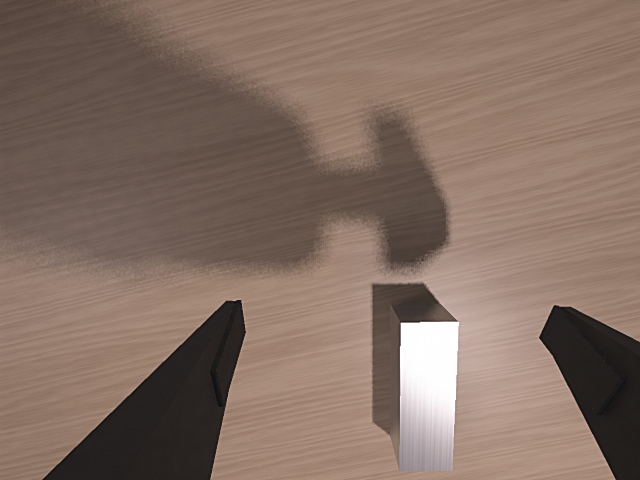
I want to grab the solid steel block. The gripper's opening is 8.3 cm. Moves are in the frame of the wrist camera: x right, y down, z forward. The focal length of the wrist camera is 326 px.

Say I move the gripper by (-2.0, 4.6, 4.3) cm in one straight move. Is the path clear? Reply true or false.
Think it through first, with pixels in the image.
Path of the gripper's tip: (393, 318) to (321, 406)
Height above the table: 4.1 cm to 0.6 cm
After 4.3 cm, a finger hits the solid steel block at (454, 398).
Answer: false
